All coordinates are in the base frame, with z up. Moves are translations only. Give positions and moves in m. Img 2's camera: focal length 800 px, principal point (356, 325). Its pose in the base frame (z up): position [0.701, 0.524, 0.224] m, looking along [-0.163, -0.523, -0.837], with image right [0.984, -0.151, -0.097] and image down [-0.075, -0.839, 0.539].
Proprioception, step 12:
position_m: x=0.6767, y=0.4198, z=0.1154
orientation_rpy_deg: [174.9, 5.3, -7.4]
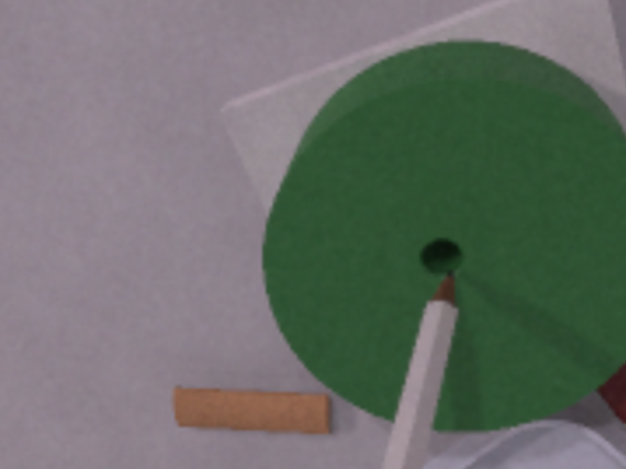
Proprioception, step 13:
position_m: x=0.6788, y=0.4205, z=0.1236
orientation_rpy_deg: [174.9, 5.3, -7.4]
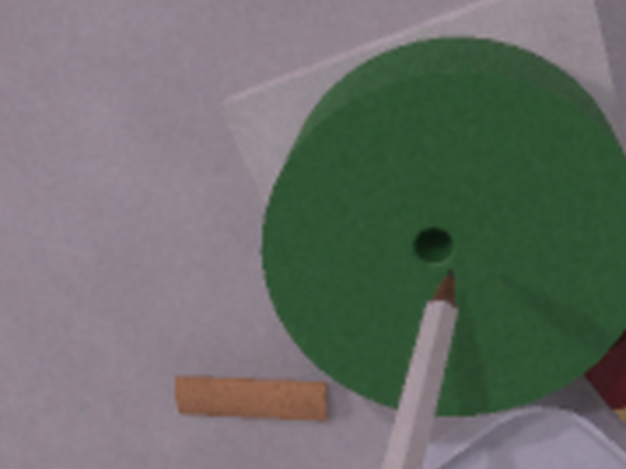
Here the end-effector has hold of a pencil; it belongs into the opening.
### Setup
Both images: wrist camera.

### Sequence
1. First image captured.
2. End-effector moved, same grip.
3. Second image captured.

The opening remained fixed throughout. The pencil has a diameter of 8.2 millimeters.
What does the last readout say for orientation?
[174.9, 5.3, -7.4]
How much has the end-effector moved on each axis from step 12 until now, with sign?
x=0.0021, y=0.0007, z=0.0082
